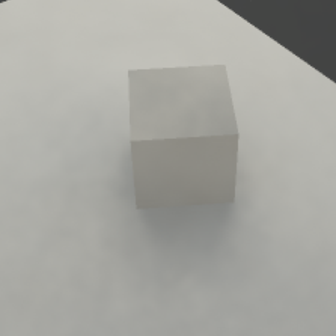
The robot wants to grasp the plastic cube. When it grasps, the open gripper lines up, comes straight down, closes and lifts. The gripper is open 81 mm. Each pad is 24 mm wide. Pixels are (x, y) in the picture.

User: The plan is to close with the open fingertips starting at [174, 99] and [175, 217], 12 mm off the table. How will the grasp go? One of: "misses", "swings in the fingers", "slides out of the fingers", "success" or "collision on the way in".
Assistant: success
